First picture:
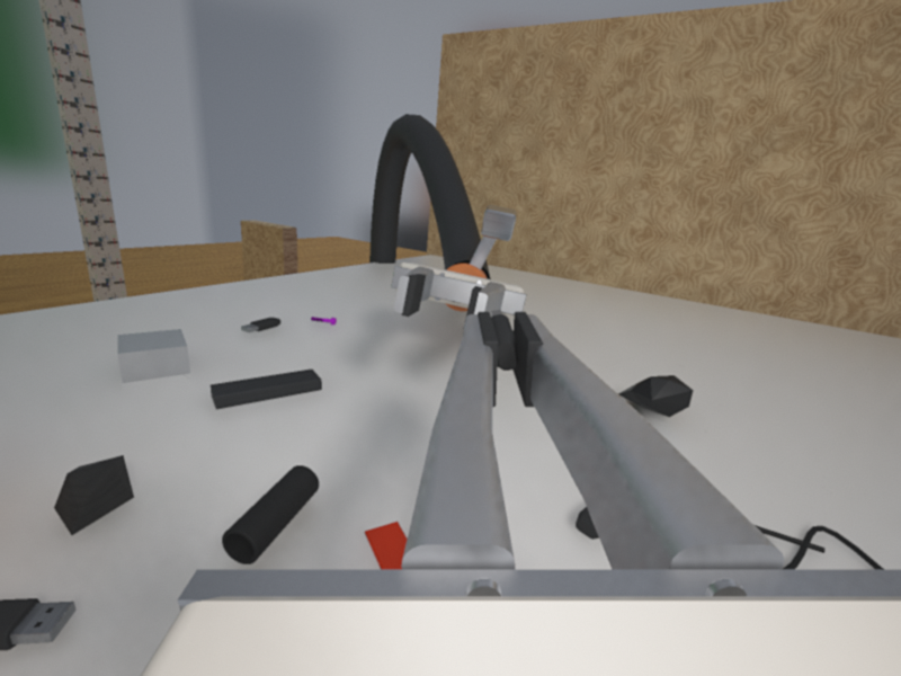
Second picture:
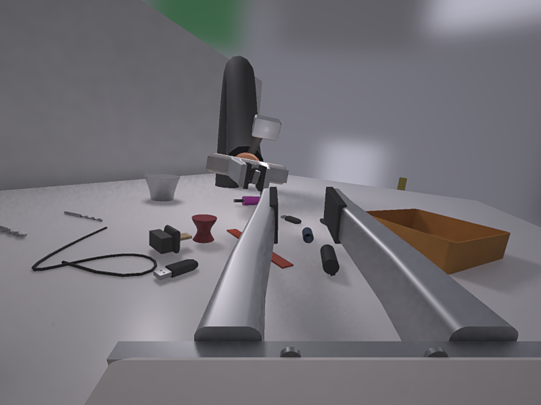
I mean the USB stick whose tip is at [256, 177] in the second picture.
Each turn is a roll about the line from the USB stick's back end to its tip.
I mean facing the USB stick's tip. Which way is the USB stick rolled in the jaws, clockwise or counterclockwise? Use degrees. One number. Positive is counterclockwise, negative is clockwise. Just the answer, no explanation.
-10.0
